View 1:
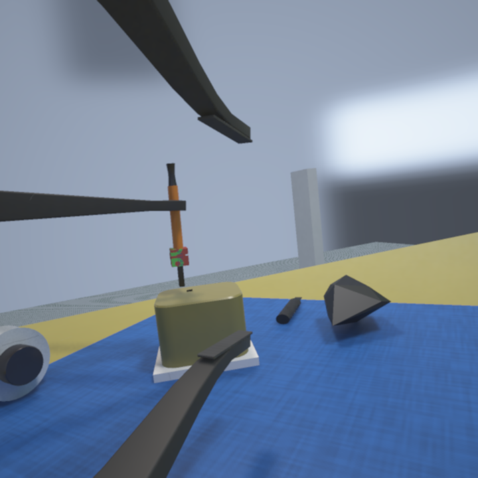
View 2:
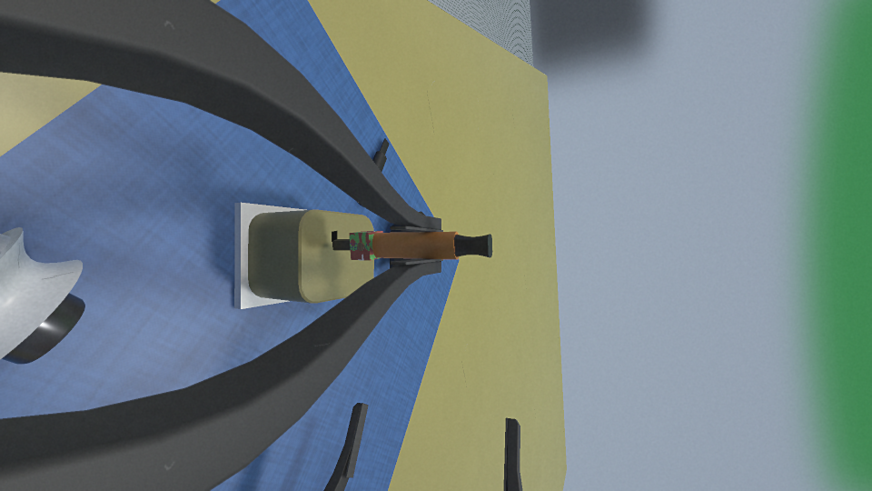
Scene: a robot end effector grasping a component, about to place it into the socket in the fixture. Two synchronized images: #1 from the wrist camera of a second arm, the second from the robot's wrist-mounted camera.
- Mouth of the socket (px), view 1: (189, 290)
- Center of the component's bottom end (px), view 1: (181, 286)
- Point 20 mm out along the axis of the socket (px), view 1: (185, 256)
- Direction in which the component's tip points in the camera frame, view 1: [0.08, 0.99, 0.09]
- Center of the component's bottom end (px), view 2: (334, 245)
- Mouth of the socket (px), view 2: (334, 236)
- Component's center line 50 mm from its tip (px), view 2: (440, 245)
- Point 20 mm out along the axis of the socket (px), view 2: (370, 236)
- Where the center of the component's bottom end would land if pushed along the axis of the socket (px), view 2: (327, 245)
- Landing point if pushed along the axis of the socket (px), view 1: (182, 292)
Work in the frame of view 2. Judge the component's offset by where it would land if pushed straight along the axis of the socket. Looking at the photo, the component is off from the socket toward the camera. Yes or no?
Yes
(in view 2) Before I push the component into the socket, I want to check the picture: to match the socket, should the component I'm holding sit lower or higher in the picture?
higher
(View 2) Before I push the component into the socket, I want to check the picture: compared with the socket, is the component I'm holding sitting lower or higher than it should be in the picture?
lower
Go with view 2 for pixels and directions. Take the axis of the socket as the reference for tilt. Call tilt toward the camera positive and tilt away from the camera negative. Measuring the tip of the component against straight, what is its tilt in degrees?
+2°
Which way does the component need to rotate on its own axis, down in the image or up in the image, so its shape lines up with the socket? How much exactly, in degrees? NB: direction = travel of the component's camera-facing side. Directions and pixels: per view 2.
Unclear from this view: somewhere between 18 deg up and 10 deg down. A closer look or another angle would help.
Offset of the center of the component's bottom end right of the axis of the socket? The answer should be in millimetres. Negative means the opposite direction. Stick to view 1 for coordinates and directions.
-4.0
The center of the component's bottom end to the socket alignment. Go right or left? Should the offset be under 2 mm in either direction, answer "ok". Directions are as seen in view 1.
Right
